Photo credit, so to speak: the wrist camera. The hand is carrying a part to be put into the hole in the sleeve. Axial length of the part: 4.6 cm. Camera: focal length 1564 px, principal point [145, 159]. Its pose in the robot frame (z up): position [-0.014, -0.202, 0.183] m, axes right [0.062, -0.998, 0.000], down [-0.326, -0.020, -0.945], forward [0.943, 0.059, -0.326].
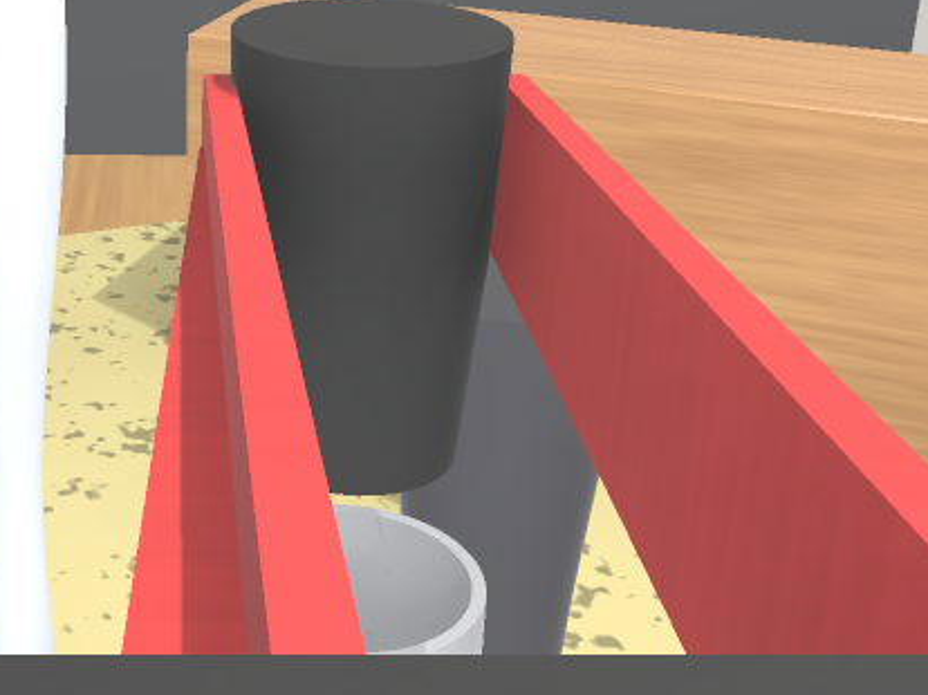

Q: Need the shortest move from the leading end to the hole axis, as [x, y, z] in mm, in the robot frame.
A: [-4.1, -0.1, 0.0]
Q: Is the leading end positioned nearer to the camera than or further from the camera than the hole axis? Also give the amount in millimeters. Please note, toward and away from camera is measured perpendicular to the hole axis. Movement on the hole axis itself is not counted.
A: 4 mm further
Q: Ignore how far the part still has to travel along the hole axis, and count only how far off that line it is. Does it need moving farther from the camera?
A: No.
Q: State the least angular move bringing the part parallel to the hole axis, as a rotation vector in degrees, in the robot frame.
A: [0, 0, 0]
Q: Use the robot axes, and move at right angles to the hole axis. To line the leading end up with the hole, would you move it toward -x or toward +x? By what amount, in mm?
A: 4 mm -x
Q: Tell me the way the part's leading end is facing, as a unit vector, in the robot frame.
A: [0.00, 0.00, -1.00]
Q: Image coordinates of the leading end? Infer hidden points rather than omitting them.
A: [350, 441]
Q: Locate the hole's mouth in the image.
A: [348, 576]
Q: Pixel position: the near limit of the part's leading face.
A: [348, 495]
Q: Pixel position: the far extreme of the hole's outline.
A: [351, 512]
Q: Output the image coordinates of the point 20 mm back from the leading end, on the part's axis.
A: [359, 270]
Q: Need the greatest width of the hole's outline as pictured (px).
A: 245
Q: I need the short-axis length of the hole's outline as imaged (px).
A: 138
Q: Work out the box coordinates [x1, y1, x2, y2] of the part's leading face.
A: [247, 393, 455, 496]
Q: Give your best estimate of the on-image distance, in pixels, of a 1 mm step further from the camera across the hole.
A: 5.3
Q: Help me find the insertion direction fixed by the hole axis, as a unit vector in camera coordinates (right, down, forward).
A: [0.00, 0.95, 0.33]
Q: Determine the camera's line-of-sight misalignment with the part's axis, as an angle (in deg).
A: 61
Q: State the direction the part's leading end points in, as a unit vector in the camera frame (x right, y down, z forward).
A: [0.00, 0.95, 0.33]
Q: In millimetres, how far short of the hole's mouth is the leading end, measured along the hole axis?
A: 14 mm
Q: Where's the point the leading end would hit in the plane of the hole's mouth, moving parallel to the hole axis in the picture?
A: [345, 555]
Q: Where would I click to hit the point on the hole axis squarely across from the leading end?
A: [354, 460]
